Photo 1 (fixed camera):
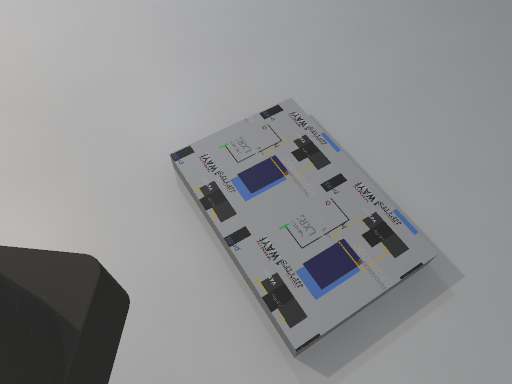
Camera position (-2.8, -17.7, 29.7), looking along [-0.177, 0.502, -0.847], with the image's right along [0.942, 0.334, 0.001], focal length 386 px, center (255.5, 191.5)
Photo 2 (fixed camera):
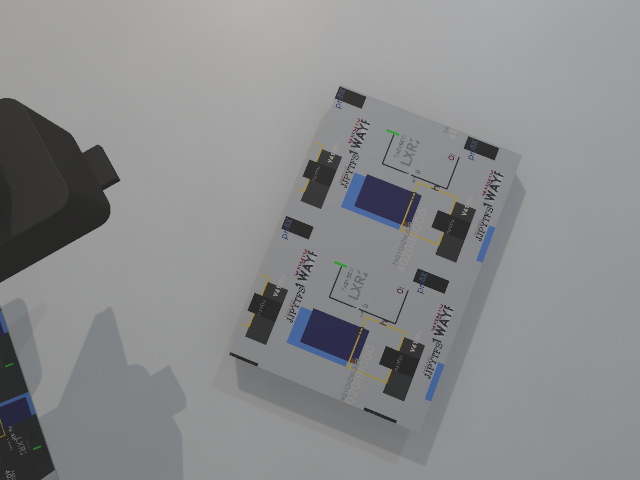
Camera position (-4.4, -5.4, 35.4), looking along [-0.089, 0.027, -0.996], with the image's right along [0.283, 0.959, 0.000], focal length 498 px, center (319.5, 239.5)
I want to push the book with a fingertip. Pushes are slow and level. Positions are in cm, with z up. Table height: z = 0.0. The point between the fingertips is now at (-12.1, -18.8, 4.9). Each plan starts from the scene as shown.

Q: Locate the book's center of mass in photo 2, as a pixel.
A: (376, 254)

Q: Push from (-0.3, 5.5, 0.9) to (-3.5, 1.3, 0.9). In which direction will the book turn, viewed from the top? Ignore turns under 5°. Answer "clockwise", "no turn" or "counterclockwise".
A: no turn

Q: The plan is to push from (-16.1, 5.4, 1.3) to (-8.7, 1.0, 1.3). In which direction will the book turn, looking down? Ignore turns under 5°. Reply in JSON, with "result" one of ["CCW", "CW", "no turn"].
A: {"result": "no turn"}
